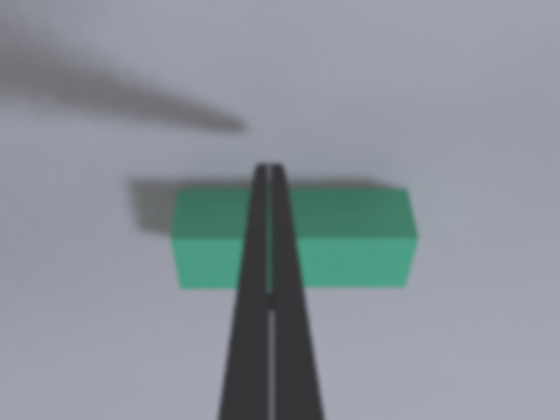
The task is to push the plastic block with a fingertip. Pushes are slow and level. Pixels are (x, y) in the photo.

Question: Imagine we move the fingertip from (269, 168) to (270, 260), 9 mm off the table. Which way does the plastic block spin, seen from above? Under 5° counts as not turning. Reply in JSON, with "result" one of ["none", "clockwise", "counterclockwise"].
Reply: {"result": "counterclockwise"}

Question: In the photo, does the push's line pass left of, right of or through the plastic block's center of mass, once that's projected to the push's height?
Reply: Left of it

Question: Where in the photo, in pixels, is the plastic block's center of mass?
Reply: (292, 239)

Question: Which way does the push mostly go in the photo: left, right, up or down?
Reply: down
